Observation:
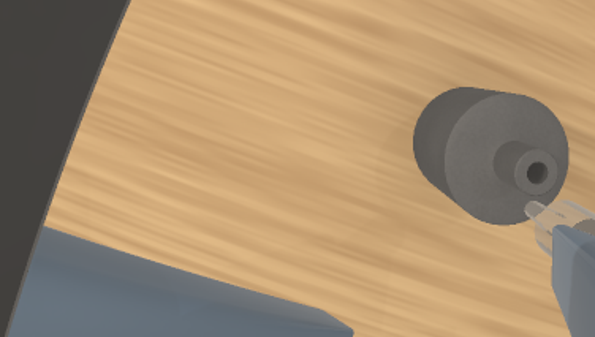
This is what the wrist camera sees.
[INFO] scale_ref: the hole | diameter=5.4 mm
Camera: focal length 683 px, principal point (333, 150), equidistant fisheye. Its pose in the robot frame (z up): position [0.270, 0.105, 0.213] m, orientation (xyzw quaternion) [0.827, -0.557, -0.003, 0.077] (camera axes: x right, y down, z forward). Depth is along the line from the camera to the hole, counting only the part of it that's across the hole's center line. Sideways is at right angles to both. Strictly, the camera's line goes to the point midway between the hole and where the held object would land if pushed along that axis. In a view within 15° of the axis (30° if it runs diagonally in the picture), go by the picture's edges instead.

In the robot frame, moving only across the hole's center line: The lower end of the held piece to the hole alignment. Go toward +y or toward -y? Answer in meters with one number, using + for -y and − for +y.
-0.001
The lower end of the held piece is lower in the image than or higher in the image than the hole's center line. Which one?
Lower
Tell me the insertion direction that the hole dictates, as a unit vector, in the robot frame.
[0.00, 0.00, -1.00]
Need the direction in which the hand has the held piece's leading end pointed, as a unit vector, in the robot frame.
[0.02, -0.04, -1.00]
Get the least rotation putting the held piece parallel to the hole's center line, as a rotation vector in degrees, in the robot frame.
[2, 1, 0]
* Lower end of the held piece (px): (532, 209)
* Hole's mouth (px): (537, 173)
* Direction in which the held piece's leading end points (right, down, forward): [-0.04, -0.13, 0.99]
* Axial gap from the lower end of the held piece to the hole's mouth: 0.003 m
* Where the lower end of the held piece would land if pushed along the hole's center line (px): (528, 206)
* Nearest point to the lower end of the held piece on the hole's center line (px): (541, 174)
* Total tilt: 2°
